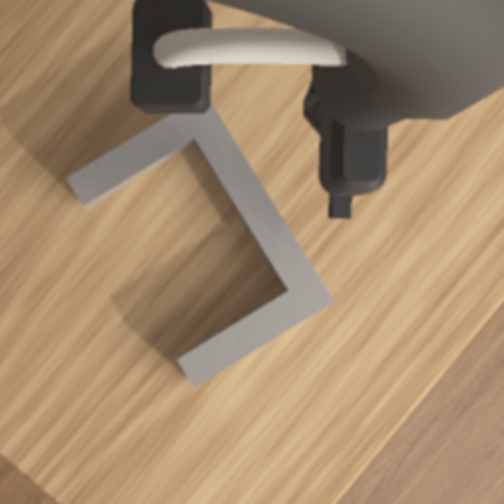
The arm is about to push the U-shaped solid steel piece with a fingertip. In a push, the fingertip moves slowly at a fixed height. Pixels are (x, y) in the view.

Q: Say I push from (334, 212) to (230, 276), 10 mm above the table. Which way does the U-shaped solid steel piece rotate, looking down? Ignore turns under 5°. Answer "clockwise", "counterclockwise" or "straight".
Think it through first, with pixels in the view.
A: In the view, it goes mostly left.
The center of mass is at (218, 228).
The push's line passes below the center of mass.
Pushing left, below the center of mass, turns it clockwise.
Answer: clockwise
